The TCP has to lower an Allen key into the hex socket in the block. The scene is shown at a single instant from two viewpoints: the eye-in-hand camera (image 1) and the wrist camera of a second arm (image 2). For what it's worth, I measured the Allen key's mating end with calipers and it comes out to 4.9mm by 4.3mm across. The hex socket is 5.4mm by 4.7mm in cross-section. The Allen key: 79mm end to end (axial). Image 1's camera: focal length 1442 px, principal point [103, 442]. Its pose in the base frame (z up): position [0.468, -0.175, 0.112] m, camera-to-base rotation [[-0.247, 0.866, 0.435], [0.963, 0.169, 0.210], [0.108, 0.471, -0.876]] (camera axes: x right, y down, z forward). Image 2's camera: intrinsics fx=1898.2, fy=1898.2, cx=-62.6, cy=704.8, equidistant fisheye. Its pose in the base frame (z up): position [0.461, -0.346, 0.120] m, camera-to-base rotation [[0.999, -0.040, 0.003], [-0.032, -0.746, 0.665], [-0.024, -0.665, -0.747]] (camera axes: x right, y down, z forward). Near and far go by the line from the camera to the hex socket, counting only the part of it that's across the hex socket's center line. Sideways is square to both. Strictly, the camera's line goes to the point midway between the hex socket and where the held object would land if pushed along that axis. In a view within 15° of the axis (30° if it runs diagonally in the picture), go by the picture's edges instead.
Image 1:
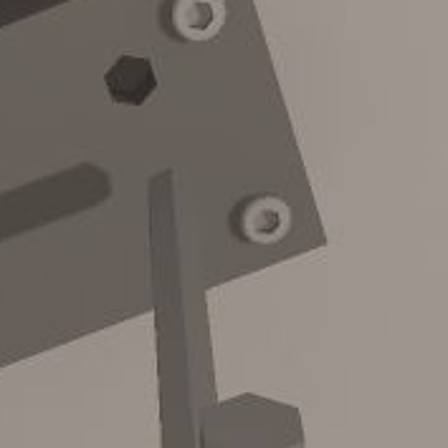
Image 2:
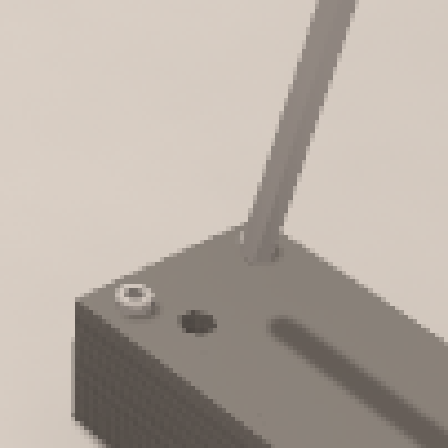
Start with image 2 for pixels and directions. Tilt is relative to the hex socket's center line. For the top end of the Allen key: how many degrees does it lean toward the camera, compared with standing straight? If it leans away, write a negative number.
+2.0°
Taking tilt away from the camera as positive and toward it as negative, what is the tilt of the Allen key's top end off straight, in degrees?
-2.0°
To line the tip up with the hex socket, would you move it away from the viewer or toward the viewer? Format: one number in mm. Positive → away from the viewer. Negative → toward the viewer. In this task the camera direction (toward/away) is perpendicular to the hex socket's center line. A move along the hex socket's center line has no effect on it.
-6.6
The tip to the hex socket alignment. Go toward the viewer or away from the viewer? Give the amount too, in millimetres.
toward, 6.6 mm
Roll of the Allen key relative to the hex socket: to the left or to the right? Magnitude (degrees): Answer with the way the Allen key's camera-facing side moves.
left, 19.6°
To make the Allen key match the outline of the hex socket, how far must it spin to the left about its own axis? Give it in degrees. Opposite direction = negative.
-19.6
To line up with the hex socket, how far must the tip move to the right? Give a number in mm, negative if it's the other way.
-6.6
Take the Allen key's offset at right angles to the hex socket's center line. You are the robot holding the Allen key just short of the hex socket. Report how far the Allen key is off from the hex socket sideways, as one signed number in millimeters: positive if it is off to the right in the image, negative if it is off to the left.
+6.6 mm
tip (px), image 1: [170, 188]
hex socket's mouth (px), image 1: [130, 80]
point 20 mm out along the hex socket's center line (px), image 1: [159, 138]
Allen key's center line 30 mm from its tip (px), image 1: [184, 357]
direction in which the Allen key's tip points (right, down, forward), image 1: [0.00, -0.60, 0.80]
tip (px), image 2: [254, 254]
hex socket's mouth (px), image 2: [197, 322]
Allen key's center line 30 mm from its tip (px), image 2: [316, 66]
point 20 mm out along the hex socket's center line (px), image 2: [207, 194]
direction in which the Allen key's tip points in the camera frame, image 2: [-0.14, 0.61, 0.78]
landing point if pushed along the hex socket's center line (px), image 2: [250, 298]
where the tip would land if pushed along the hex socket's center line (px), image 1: [159, 166]
